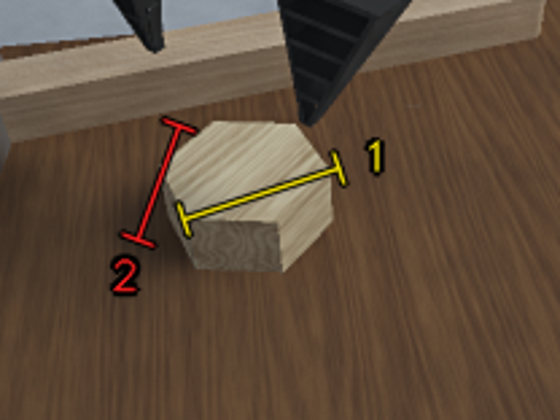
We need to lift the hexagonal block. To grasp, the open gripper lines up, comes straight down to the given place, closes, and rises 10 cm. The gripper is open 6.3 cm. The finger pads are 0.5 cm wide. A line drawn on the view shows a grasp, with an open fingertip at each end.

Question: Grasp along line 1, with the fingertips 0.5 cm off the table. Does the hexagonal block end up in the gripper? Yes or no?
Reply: No
